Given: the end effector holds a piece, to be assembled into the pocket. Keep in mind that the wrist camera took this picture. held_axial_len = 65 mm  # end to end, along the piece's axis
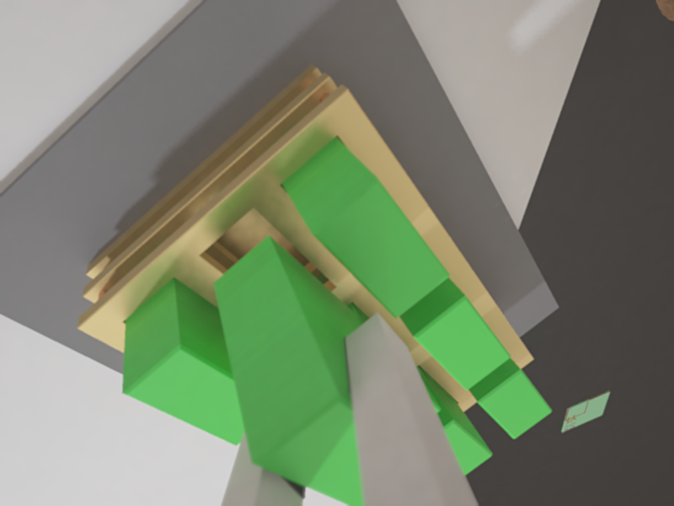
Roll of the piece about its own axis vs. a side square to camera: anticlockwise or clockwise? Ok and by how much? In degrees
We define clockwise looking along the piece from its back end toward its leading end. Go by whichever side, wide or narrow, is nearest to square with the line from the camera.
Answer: 22° anticlockwise

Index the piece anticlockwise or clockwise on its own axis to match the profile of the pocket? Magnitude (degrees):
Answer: 0°

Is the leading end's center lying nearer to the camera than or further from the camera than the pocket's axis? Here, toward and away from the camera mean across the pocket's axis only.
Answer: Further

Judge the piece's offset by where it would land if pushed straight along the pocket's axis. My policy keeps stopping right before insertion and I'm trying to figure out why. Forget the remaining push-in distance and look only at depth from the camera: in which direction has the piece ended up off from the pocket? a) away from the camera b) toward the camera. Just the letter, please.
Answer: a

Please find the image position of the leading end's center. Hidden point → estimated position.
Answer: (288, 297)

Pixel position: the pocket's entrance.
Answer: (273, 272)

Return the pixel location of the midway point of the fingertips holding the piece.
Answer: (326, 379)

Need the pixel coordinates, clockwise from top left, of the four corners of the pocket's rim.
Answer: (198, 255), (253, 207), (336, 287), (289, 325)

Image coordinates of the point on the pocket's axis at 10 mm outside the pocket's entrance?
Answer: (279, 288)

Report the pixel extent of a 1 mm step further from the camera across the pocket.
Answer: 2.2

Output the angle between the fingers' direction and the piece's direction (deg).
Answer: 29

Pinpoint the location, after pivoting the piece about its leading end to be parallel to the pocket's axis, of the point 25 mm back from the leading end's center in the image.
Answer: (309, 347)

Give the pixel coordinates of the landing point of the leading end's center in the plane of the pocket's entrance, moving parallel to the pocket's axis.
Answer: (278, 273)
